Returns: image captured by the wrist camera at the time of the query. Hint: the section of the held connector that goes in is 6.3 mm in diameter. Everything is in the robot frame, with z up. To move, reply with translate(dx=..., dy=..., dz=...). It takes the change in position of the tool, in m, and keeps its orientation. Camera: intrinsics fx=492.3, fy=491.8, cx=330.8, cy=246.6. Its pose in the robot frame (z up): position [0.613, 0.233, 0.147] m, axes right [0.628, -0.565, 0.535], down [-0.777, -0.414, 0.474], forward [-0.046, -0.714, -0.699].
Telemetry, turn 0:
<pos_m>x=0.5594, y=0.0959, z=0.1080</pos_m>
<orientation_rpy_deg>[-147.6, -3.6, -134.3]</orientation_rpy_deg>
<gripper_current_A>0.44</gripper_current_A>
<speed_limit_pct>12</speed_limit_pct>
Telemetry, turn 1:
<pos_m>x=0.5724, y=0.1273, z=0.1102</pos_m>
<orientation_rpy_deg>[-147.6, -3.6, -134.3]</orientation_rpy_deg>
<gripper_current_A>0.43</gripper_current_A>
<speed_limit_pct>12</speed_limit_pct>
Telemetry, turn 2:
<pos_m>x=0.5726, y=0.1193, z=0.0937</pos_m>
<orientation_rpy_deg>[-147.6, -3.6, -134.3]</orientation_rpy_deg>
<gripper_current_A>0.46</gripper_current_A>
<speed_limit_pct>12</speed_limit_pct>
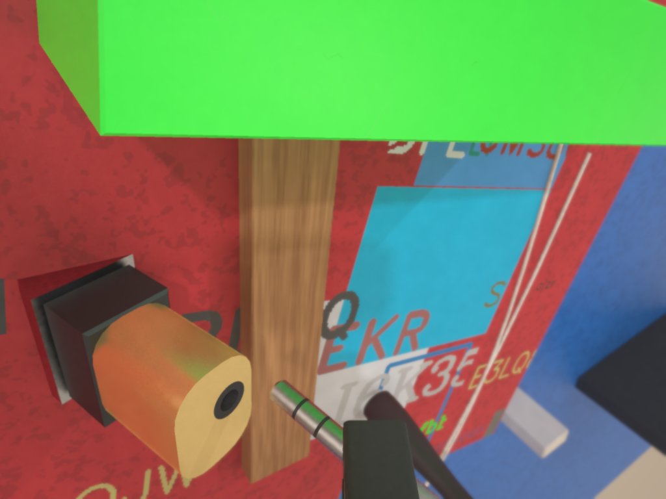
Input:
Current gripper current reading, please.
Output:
0.46 A
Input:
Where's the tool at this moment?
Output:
x=0.5726, y=0.1193, z=0.0937
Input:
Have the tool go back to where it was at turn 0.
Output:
translate(dx=-0.0132, dy=-0.0234, dz=0.0143)
